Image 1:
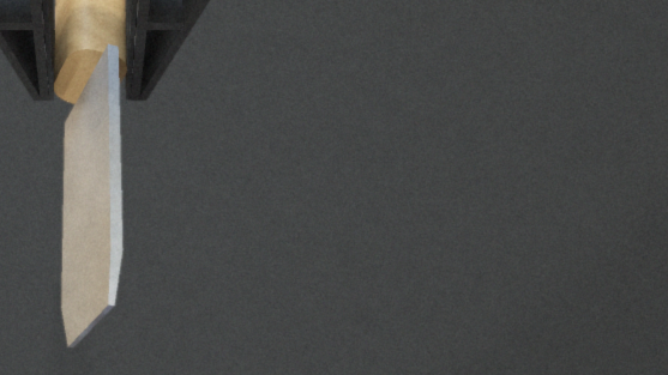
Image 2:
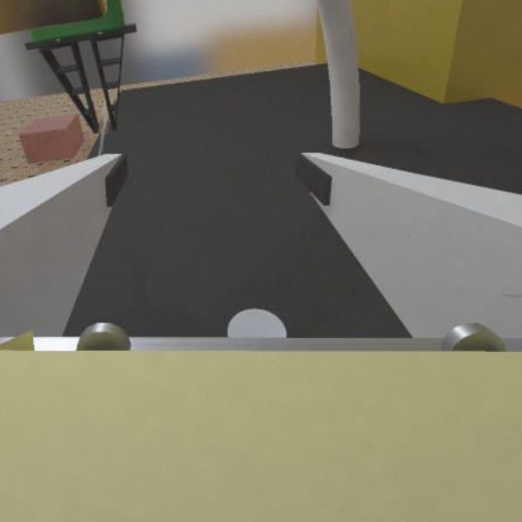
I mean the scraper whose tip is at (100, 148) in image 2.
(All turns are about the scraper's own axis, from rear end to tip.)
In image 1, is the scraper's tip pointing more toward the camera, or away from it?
toward
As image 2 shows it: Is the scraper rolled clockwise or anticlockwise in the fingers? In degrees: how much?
clockwise, 20°
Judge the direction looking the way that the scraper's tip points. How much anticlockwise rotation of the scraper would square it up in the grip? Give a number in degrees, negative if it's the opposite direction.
-20
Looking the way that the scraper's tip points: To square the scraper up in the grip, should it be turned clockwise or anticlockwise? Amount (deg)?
clockwise, 20°
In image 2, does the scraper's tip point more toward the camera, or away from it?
toward
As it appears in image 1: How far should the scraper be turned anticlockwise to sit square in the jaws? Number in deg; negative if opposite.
20
